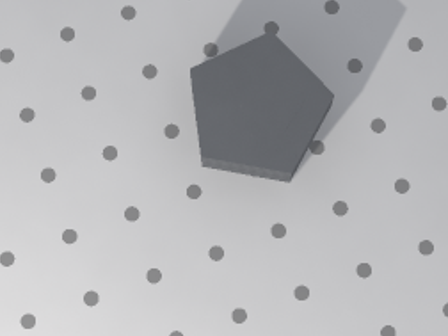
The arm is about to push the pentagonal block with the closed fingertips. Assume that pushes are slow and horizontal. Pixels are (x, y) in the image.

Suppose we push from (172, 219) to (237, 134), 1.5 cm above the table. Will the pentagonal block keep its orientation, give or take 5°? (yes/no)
yes
